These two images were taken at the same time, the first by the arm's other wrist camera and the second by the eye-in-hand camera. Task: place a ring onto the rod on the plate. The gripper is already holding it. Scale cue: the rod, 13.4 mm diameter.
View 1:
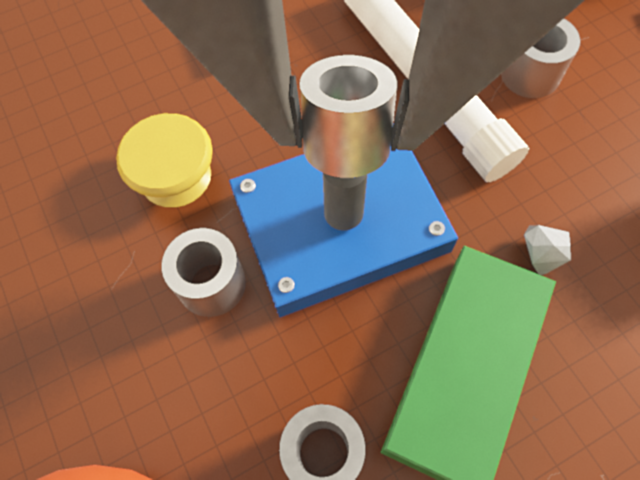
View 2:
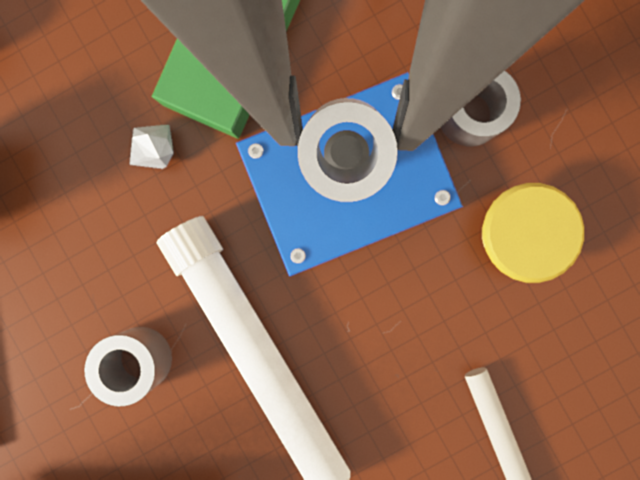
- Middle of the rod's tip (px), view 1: (345, 164)
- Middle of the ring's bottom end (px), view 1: (346, 148)
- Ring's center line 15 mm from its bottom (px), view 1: (347, 103)
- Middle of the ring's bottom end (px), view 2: (346, 142)
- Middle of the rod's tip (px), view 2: (346, 151)
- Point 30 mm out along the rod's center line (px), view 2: (348, 132)
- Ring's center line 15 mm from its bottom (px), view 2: (346, 149)
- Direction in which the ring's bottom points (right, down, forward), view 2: [0.03, -0.28, 0.96]
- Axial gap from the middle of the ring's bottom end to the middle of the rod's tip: 10 mm
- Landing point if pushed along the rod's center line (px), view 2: (345, 148)
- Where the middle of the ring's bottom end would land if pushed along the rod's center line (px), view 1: (346, 167)
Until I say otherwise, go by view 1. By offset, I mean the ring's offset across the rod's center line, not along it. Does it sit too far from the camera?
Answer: No.
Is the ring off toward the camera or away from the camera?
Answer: toward the camera
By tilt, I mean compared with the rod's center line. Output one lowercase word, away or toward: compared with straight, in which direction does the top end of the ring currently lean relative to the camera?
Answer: away
